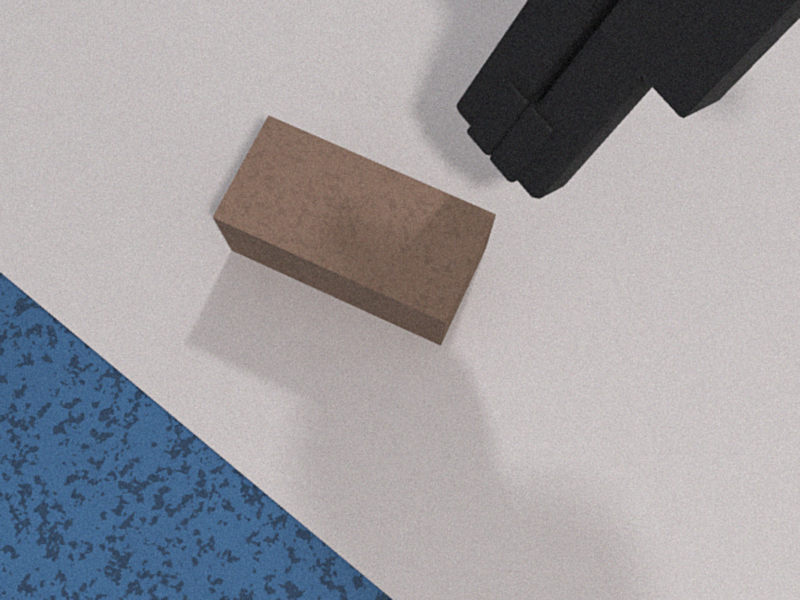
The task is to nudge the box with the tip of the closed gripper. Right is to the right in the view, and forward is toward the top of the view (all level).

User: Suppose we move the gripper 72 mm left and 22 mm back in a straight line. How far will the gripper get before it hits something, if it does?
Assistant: All the way
